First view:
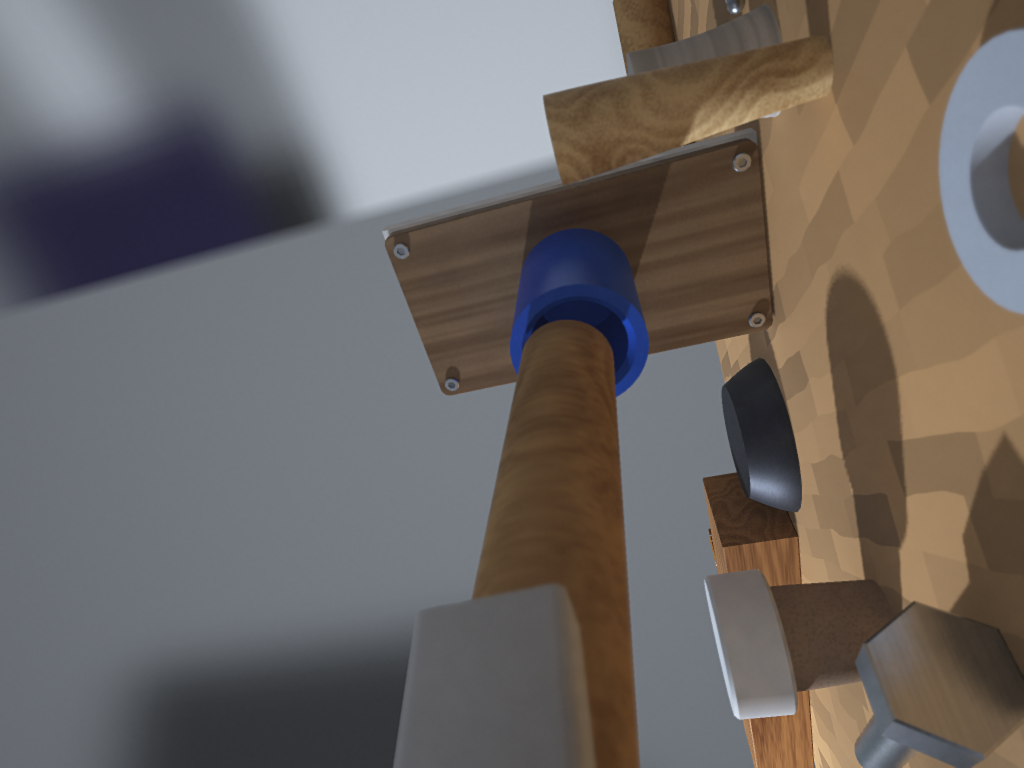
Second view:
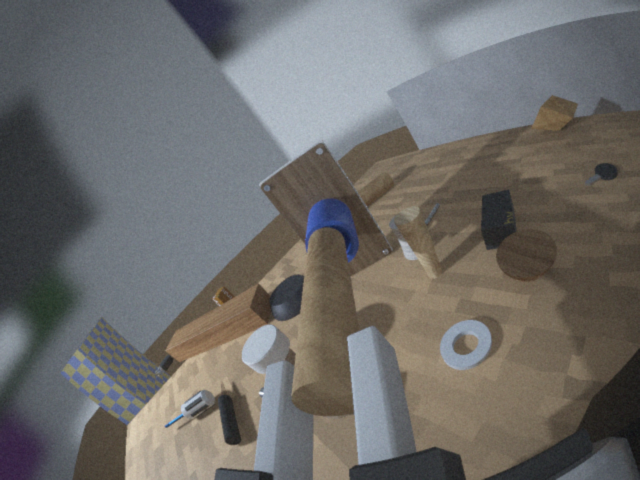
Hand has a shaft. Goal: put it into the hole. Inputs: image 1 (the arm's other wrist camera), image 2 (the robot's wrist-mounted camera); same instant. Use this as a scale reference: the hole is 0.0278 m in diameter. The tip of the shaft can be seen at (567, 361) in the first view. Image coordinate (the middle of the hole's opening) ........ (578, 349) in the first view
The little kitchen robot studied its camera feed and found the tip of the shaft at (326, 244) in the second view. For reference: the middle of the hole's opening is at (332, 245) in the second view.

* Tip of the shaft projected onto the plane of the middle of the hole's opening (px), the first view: (567, 358)
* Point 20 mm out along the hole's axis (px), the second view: (333, 260)
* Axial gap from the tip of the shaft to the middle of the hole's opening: 2 mm
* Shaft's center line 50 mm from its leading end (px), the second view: (327, 284)
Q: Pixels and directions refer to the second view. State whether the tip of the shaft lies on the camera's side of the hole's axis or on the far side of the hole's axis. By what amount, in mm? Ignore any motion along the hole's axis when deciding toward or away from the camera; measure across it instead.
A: Camera's side, 2 mm
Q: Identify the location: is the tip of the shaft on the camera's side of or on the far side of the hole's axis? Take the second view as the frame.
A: Camera's side
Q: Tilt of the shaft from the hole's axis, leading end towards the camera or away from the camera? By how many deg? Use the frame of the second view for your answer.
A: Away, 2°
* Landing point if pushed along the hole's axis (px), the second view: (326, 243)
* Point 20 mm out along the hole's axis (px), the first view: (580, 385)
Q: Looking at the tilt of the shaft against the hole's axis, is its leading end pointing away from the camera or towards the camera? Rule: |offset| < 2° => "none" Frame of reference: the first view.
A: none
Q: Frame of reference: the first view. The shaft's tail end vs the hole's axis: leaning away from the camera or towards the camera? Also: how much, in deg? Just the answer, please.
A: Towards, 1°
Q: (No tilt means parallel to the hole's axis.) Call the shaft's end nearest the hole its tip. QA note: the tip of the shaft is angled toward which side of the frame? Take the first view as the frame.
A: Right
